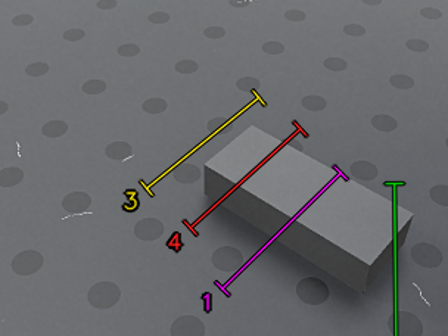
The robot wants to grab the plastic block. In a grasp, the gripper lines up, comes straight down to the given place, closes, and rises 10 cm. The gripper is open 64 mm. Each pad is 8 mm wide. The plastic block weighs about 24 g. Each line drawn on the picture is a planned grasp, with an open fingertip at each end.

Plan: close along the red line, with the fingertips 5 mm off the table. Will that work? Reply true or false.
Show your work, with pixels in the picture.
Open fingertips: [190, 227] and [300, 128]
Way in: clear.
The fingers overlap it by 10 mm from their tips.
Width at the pads: 26 mm
Once gripped, the pads press on it head-on.
Weight: about 24 g
Center of mass: [302, 203], 23 mm horizontally from the middle of where it's gripped
The pads can hold that.
Answer: true
